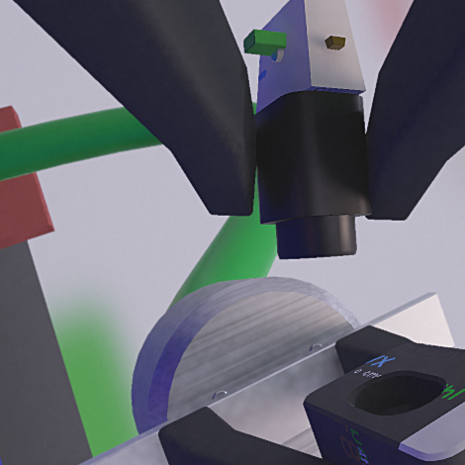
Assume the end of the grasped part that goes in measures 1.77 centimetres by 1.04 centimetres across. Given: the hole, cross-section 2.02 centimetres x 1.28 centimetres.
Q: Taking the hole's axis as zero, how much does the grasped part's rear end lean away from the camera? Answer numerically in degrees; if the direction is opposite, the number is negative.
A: 5
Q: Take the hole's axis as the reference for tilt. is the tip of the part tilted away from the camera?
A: no
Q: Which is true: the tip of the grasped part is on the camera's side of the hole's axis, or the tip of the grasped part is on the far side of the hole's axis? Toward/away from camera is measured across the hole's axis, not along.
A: camera's side
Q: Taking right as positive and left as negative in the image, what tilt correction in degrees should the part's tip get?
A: 15°
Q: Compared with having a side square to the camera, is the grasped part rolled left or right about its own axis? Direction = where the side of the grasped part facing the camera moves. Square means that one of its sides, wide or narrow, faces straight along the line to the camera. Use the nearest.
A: right
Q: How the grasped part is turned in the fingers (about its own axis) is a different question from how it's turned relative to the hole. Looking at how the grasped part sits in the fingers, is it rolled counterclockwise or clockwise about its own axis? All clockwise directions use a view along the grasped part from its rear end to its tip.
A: counterclockwise
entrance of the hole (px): (394, 391)
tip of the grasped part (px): (316, 257)
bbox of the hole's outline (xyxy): [351, 372, 442, 413]
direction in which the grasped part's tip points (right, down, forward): [0.07, 1.00, -0.05]
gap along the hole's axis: 27.3 mm
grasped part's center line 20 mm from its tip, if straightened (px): (277, 146)
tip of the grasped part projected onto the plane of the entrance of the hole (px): (368, 405)
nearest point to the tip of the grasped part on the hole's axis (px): (344, 246)
